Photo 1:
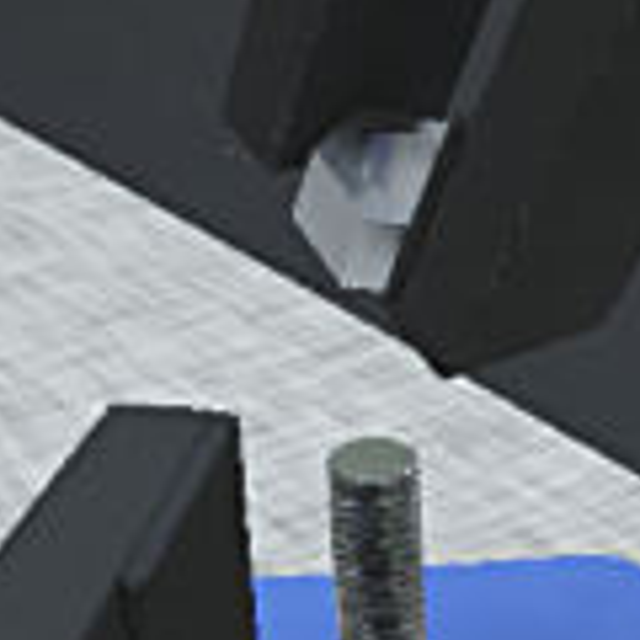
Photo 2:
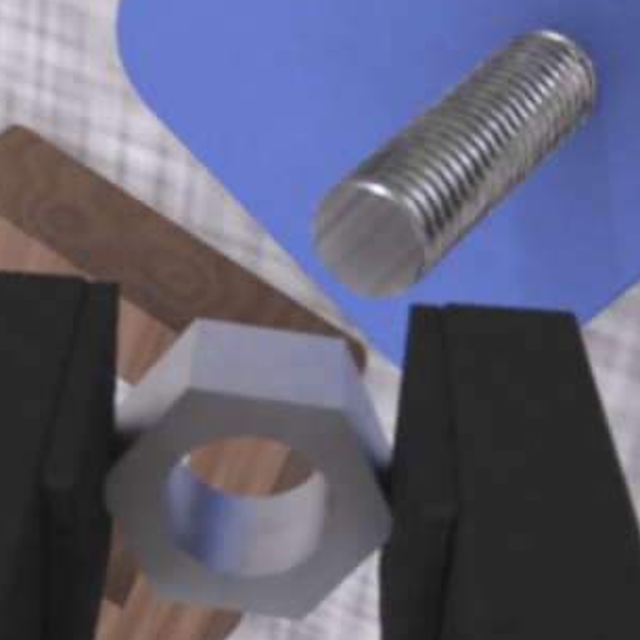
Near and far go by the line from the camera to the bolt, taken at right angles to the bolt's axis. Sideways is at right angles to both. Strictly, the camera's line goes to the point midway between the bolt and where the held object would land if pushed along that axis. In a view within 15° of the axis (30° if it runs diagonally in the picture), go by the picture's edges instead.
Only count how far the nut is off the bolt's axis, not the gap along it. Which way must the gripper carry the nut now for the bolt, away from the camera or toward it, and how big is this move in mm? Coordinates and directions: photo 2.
Away from the camera, 2 mm.

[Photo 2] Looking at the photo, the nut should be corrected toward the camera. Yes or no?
No

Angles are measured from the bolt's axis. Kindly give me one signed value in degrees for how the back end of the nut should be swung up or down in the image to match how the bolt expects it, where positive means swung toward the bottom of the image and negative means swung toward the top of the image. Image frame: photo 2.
-21°

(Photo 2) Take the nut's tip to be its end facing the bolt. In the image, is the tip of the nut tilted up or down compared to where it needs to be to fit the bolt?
up

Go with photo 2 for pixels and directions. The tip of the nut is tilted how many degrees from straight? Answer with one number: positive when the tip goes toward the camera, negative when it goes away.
-18°

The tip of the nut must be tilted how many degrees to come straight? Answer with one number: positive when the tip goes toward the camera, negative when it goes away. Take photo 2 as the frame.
+18°

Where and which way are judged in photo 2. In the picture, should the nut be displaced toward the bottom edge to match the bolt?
No

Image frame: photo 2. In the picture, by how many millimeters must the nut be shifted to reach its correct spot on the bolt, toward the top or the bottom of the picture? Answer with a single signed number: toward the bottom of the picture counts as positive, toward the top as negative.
-4 mm

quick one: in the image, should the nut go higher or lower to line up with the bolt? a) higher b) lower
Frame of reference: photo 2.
a
